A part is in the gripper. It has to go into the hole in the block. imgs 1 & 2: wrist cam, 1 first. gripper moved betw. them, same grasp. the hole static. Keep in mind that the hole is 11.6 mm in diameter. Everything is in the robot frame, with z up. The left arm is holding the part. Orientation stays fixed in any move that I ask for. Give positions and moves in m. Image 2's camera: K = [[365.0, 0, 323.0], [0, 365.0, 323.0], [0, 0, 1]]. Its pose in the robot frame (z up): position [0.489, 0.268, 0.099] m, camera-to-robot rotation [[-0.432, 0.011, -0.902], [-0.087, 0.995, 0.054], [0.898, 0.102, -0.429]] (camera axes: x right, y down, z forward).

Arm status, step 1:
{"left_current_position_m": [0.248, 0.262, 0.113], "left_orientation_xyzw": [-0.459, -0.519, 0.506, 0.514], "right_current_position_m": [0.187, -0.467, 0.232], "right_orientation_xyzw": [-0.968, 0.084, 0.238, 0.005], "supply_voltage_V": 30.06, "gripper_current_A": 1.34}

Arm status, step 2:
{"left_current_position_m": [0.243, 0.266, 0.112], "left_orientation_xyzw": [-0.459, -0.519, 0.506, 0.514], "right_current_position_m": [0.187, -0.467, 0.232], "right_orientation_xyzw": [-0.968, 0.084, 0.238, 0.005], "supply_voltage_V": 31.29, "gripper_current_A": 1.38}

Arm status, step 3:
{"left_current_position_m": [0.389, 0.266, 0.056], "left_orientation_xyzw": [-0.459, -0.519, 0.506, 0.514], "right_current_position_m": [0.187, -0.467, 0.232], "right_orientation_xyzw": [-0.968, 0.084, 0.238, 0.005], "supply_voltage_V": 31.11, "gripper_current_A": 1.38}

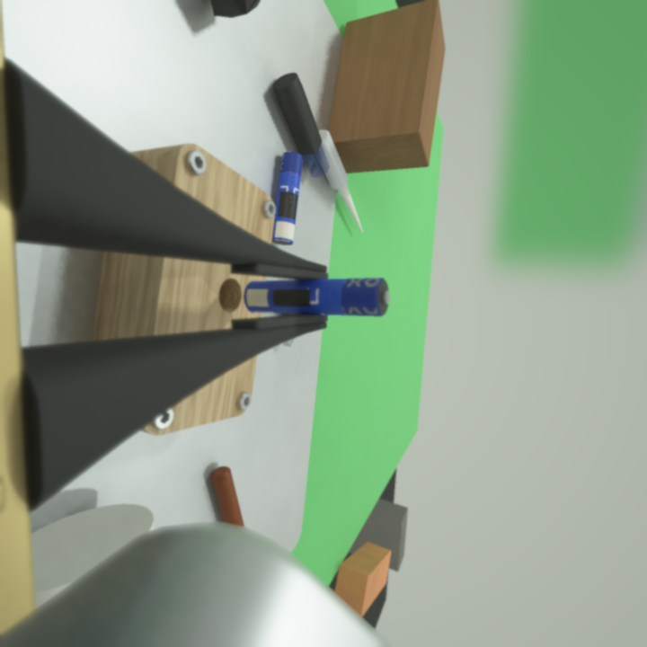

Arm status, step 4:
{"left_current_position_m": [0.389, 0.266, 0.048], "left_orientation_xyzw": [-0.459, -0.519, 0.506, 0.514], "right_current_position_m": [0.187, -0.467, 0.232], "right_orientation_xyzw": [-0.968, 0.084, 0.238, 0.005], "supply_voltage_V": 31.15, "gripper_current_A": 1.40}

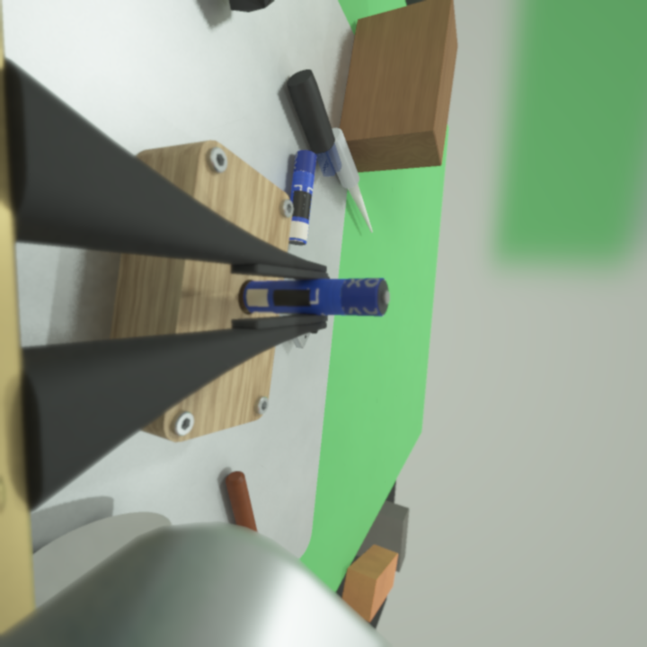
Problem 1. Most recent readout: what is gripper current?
1.40 A
